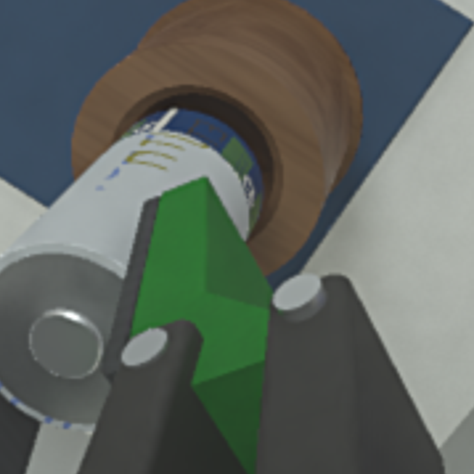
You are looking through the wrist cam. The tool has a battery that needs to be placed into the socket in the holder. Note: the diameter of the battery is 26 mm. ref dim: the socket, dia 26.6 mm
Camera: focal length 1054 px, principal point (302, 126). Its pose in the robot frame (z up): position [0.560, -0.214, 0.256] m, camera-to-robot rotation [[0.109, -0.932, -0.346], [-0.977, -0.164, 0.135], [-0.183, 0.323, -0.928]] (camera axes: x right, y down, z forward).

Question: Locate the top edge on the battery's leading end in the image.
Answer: (183, 109)
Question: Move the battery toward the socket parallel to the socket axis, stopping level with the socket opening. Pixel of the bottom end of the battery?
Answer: (196, 171)
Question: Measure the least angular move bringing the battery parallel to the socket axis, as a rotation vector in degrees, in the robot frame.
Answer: [0, 0, 0]
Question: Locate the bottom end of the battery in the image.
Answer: (186, 184)
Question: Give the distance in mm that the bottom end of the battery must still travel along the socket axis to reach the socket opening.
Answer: 6 mm
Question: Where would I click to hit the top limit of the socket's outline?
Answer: (192, 96)
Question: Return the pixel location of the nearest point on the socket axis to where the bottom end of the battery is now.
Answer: (185, 185)
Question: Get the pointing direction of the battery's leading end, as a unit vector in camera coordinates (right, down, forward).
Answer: [0.18, -0.32, 0.93]
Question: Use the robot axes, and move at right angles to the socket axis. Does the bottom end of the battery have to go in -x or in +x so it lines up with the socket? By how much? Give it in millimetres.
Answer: 0 mm
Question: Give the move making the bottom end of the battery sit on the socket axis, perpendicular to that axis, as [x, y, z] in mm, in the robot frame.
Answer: [-0.1, 0.3, 0.0]
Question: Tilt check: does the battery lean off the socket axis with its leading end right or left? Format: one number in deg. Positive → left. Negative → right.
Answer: 0
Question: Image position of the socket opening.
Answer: (195, 171)
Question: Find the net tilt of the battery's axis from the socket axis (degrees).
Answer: 0 degrees
